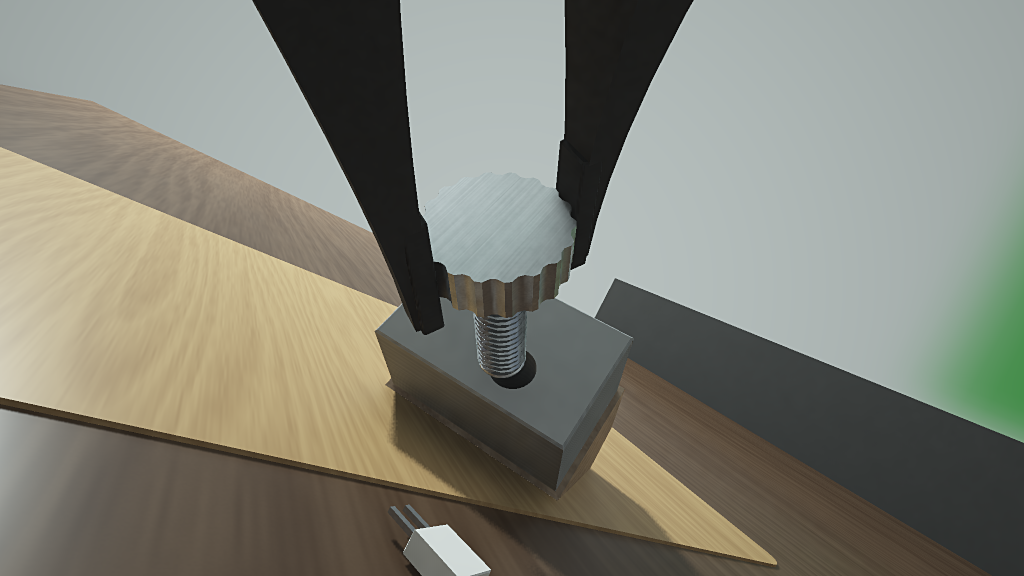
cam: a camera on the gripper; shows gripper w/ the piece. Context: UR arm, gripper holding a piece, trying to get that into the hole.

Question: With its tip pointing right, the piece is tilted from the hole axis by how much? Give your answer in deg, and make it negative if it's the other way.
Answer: 0.2
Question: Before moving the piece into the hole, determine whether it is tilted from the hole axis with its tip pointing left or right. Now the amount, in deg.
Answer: right, 0.2 degrees
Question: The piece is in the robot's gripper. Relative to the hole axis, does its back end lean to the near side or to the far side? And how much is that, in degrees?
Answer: far side, 1.3 degrees
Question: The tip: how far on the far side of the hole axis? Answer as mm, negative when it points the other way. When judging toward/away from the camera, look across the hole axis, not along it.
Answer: -0.6
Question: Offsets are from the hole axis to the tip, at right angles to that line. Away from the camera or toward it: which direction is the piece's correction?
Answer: Away from the camera.
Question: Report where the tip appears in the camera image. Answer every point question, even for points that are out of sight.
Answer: (501, 358)
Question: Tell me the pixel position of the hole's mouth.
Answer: (512, 367)
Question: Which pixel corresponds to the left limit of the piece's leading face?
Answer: (479, 358)
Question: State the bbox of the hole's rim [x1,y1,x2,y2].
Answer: [488, 347, 536, 389]
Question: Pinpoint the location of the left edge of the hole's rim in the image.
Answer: (488, 367)
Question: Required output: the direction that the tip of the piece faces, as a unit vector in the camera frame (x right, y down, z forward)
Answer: [0.01, 0.64, 0.77]
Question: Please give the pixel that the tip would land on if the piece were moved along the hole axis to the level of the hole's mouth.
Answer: (502, 369)
